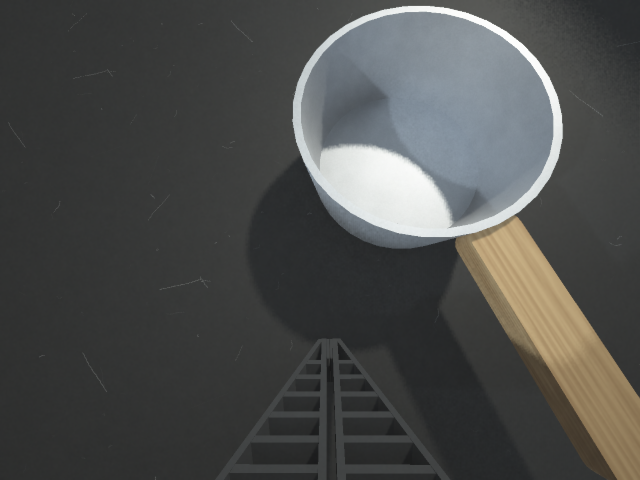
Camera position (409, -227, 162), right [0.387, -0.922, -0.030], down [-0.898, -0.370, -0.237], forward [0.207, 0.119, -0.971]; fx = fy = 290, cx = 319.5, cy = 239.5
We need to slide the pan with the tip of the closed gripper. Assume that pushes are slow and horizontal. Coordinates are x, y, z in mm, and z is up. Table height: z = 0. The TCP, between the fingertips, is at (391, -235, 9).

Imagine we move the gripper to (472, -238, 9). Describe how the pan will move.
It slides along with almost no turn.

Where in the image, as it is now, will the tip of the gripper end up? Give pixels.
(390, 209)

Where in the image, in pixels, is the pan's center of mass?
(412, 160)
